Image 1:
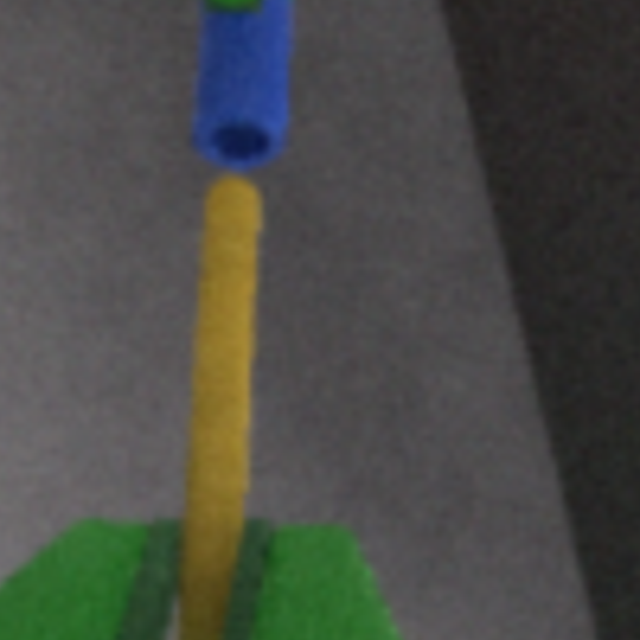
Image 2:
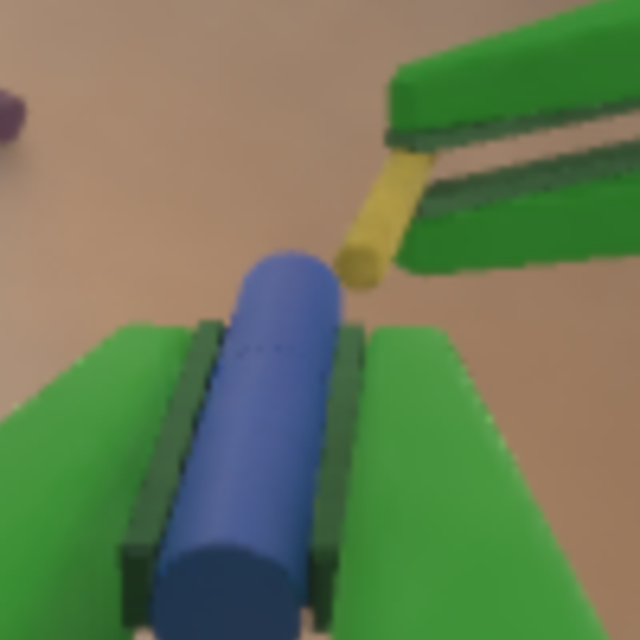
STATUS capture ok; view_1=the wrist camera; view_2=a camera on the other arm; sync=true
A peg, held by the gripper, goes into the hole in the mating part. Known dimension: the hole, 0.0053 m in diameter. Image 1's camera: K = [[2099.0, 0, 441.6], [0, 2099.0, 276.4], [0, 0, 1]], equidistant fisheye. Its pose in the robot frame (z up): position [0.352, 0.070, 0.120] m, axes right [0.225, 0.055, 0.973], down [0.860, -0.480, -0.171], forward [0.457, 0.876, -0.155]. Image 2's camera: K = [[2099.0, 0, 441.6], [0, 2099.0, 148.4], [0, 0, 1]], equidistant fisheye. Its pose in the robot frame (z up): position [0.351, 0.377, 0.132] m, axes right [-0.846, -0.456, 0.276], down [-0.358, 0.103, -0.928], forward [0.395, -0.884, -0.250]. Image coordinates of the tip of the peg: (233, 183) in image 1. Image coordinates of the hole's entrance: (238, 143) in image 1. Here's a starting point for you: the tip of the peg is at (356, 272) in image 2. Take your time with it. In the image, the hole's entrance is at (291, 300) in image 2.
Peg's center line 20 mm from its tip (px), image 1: (221, 373)
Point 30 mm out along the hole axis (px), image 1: (221, 440)
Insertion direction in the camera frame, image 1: [-0.01, -0.84, 0.55]
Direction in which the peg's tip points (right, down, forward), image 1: [-0.02, -0.77, 0.63]
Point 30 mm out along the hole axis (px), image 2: (310, 210)
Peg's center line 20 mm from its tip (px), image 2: (385, 213)
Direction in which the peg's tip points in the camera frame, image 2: [-0.10, 0.21, -0.97]
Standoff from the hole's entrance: 8 mm
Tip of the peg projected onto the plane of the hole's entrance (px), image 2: (353, 299)
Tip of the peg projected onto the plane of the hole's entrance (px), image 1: (238, 109)
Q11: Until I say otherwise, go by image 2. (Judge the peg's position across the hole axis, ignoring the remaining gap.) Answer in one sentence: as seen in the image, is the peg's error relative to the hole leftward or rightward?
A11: Its error is rightward.
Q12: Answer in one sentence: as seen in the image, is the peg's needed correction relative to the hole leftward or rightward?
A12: Its needed correction is leftward.
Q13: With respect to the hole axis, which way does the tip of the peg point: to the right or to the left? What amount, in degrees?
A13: 6° left
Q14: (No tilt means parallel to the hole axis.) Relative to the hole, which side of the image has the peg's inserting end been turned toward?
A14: Left
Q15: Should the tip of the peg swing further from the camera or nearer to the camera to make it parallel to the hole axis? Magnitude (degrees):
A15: 1° nearer
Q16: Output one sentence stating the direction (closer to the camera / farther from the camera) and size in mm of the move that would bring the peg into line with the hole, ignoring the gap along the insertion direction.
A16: Move it 1 mm farther from the camera.
